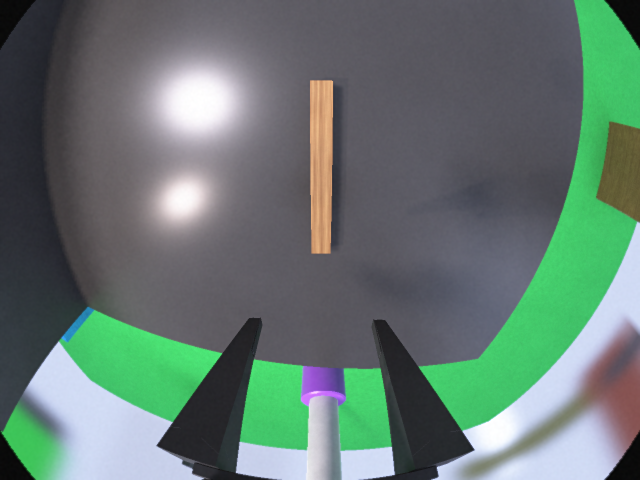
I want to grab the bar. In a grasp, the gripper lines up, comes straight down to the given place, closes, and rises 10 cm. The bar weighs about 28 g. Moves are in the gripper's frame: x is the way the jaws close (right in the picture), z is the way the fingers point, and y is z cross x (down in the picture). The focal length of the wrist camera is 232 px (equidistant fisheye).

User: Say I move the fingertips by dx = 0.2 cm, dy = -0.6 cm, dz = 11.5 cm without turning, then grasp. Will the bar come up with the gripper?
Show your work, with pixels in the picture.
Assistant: Open fingertips: [287, 234] and [353, 235]
Their height above the table: 0.8 cm
Way in: clear.
The fingers overlap it by 0.6 cm from their tips.
Width at the pads: 1.8 cm
Once gripped, the pads press on it head-on.
Weight: about 28 g
Center of mass: [321, 170], 6.4 cm horizontally from the middle of where it's gripped
The pads can hold that.
Answer: Yes.
